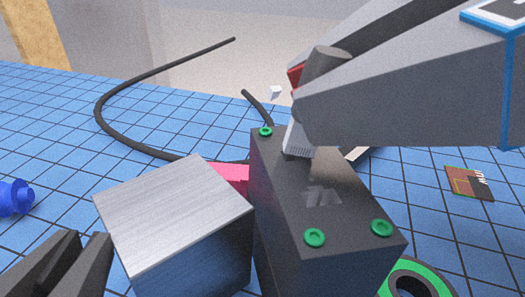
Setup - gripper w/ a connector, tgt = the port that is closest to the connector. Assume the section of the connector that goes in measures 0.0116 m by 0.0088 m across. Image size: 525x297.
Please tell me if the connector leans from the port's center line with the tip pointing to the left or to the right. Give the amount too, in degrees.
8.3° left
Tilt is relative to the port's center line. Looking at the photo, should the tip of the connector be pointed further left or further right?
It should be pointed further right.
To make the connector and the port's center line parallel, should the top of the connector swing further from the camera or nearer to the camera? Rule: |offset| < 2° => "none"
Nearer
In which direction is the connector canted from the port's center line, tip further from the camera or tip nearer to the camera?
Nearer
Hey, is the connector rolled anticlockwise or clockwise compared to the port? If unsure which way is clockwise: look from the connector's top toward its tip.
Clockwise
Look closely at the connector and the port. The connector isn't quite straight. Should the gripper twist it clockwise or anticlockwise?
anticlockwise
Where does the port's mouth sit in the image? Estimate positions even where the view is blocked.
(297, 154)
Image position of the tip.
(297, 151)
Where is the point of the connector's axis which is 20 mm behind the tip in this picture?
(314, 104)
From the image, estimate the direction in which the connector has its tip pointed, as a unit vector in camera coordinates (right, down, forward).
[-0.15, 0.79, 0.60]
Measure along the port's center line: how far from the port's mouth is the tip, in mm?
1.6 mm
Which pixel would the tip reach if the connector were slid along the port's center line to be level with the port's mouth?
(296, 154)
